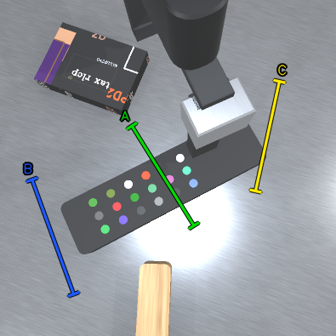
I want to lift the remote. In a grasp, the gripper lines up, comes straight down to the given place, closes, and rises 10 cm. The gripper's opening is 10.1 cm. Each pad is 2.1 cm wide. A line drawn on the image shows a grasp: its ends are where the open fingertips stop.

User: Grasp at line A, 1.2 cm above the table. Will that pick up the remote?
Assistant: Yes
